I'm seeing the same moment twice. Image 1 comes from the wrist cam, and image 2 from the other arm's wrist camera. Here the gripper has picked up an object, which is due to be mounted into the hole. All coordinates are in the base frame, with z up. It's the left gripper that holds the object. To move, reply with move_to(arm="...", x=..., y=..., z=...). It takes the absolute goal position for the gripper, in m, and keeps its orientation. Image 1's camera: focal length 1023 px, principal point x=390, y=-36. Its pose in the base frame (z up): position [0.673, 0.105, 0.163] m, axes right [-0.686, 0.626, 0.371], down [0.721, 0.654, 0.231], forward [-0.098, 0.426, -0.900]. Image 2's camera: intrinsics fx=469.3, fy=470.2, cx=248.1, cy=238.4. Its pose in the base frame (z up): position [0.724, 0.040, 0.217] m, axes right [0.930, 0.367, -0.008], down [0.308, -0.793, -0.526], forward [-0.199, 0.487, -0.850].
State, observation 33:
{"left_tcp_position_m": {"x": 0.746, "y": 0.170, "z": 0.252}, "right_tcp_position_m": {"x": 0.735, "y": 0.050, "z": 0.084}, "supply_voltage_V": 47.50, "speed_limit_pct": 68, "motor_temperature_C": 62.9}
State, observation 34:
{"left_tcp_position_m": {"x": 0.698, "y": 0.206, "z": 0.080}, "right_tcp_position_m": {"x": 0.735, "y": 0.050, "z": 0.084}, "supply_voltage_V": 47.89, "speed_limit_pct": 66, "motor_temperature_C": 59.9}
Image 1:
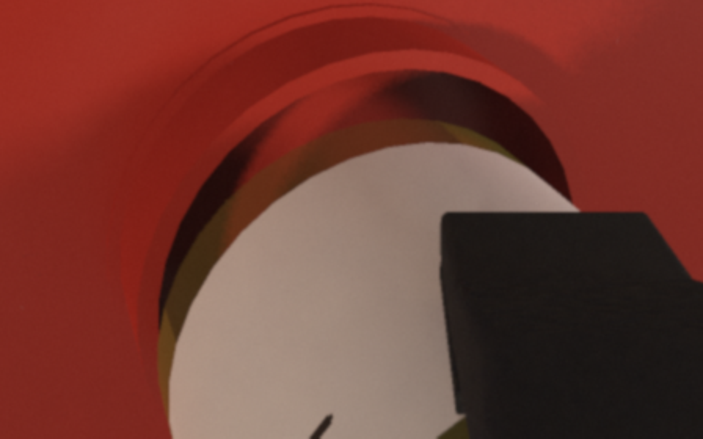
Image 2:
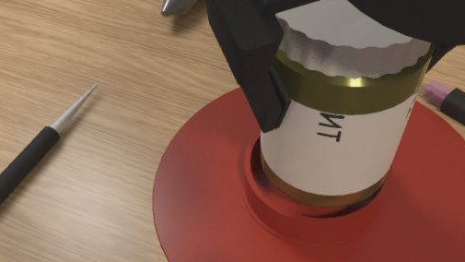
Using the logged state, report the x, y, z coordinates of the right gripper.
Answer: {"x": 0.735, "y": 0.050, "z": 0.084}

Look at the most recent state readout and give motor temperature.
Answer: 59.9 C

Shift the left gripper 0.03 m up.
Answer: move_to(arm="left", x=0.698, y=0.206, z=0.110)

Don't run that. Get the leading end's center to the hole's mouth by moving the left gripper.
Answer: move_to(arm="left", x=0.694, y=0.211, z=0.070)
